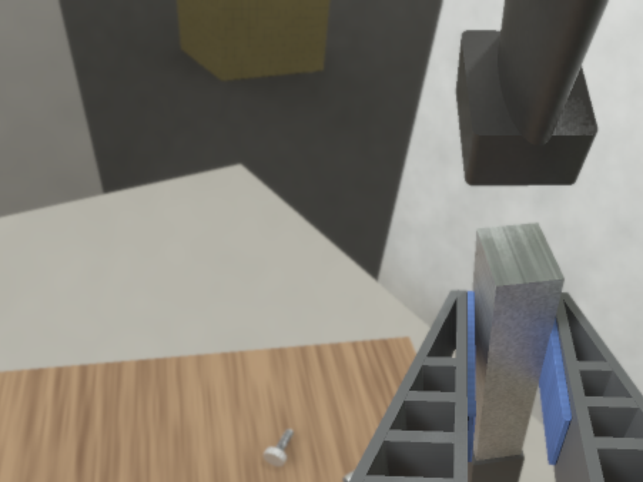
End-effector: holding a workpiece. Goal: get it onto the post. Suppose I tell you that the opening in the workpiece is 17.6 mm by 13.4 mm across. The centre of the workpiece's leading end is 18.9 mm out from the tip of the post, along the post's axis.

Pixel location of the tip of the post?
(518, 252)
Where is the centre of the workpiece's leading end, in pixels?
(513, 134)
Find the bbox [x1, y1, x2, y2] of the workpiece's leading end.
[454, 87, 577, 187]
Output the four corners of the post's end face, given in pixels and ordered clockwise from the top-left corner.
(476, 228), (538, 222), (564, 278), (496, 286)
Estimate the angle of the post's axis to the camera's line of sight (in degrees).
51.3°
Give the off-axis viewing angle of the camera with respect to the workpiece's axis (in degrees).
47.7°
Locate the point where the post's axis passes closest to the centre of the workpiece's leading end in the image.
(533, 155)
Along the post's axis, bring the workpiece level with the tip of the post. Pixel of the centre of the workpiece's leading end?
(502, 230)
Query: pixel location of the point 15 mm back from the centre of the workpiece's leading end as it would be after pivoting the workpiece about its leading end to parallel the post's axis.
(525, 32)
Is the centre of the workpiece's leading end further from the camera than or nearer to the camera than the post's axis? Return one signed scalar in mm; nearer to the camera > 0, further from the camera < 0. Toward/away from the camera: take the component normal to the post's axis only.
-6
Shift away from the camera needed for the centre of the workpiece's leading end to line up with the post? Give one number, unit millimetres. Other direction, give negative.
-6
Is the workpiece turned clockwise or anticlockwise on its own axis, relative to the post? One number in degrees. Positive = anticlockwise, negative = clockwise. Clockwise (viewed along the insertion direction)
-5.1
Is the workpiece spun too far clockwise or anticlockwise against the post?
clockwise
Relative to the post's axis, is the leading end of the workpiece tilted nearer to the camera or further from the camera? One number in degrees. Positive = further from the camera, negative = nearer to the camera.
15.6
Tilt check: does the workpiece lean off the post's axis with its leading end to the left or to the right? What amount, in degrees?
Left, 6.0°
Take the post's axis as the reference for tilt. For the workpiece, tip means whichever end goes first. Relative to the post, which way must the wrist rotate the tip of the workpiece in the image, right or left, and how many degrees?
Right, 6.0 degrees
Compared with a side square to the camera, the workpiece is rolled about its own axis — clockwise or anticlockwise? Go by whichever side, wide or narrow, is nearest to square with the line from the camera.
Anticlockwise
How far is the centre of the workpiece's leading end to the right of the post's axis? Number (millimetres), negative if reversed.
-4
